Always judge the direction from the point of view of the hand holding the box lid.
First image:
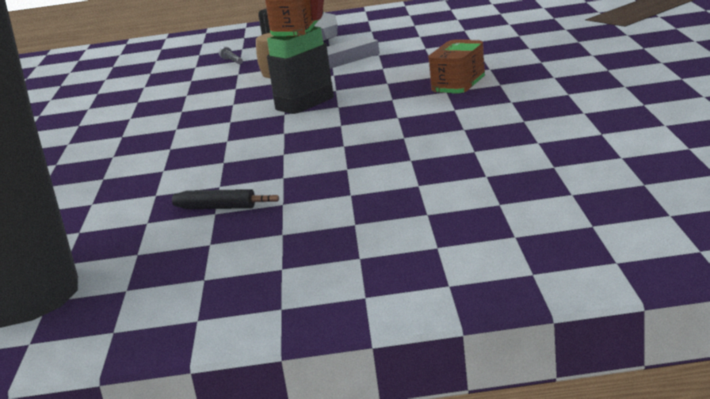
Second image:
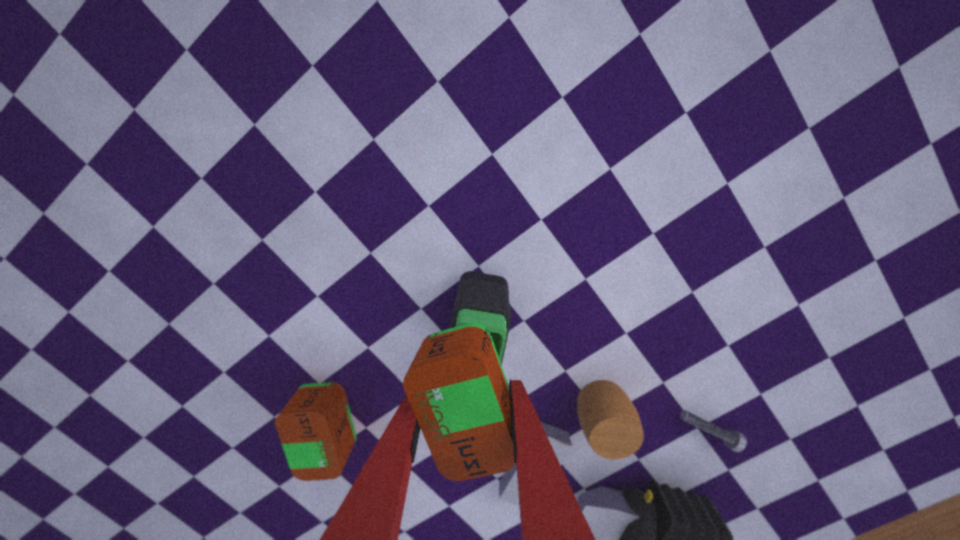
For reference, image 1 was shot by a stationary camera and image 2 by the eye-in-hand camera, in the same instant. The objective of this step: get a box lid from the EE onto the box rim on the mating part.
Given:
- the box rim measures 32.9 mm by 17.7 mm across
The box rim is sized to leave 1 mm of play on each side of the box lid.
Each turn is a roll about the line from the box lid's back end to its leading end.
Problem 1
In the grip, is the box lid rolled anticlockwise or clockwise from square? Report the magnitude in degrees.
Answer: Anticlockwise, 18 degrees
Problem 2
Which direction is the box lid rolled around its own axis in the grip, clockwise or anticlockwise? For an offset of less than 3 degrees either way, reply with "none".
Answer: Anticlockwise
